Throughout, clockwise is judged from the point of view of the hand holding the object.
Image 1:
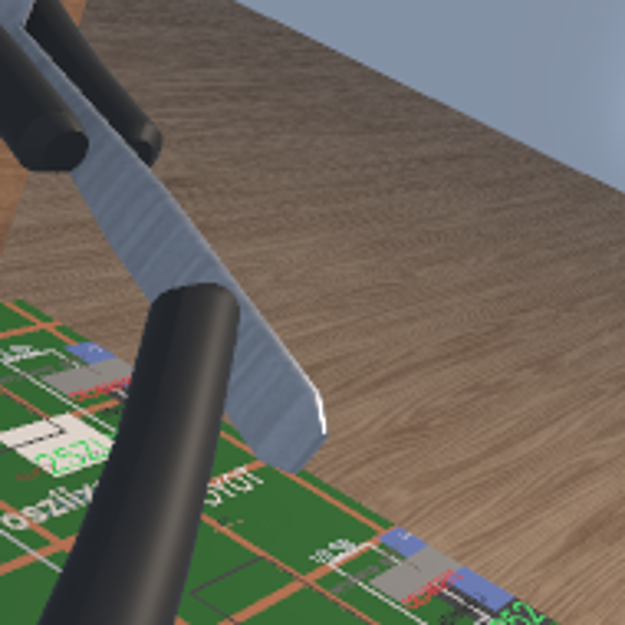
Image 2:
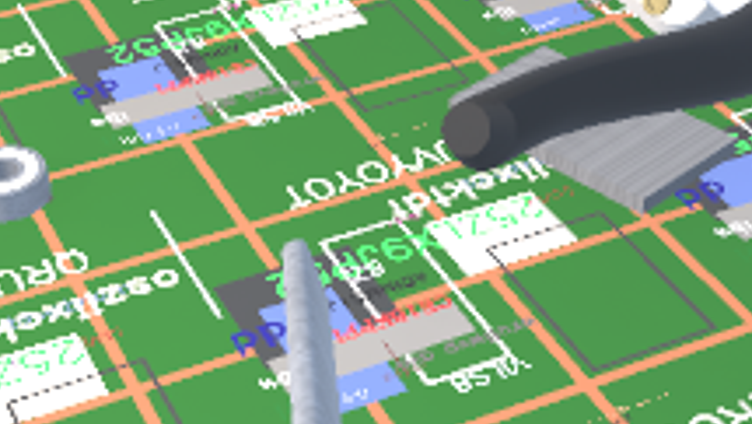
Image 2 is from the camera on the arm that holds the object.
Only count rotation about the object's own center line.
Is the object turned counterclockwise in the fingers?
yes

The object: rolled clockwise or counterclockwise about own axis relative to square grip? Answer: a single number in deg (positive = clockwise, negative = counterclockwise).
-15

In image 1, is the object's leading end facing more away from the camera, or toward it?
toward
